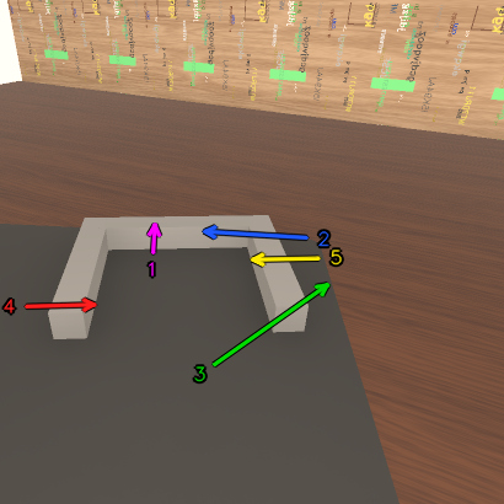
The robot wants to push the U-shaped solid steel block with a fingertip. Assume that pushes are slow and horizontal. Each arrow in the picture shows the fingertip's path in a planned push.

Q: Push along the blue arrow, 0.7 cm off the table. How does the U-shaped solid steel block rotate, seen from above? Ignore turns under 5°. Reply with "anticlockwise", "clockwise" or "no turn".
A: anticlockwise
